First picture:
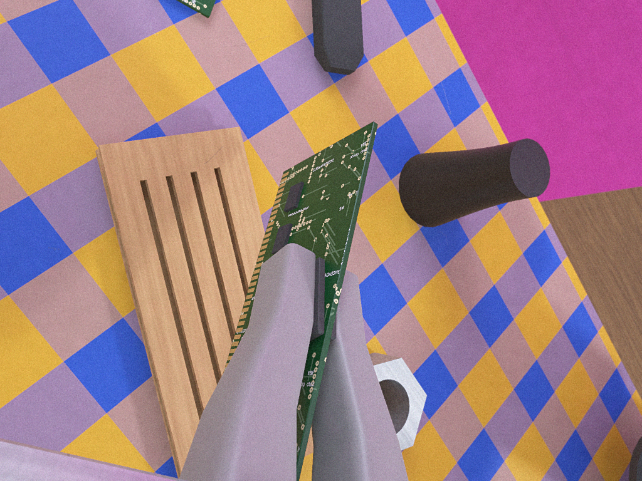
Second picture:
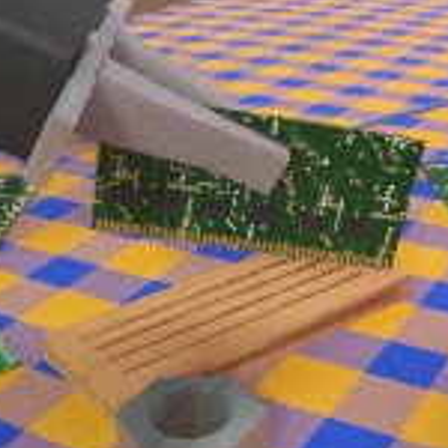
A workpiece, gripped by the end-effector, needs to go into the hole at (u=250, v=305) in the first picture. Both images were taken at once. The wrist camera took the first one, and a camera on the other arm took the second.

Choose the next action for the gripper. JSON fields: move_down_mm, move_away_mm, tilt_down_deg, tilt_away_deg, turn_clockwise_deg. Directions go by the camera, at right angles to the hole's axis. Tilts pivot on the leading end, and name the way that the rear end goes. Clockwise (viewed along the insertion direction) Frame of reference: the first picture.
{"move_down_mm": -0.1, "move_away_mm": 9.2, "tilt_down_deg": 10, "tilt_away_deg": -7, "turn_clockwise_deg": -37}
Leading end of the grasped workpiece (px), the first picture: (245, 305)
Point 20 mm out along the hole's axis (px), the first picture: (275, 308)
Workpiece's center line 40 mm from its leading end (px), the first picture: (331, 285)
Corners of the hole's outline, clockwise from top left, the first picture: (215, 173), (221, 172), (284, 433), (278, 435)
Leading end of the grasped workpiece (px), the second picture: (242, 249)
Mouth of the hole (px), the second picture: (253, 318)
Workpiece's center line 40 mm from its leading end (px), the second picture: (265, 126)
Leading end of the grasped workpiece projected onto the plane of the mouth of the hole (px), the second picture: (244, 304)
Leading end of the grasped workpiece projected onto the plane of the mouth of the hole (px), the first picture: (223, 302)
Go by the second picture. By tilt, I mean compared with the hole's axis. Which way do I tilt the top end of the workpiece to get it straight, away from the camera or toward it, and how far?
Away from the camera, 4 degrees
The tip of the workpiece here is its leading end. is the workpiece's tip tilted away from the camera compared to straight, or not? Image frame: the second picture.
yes
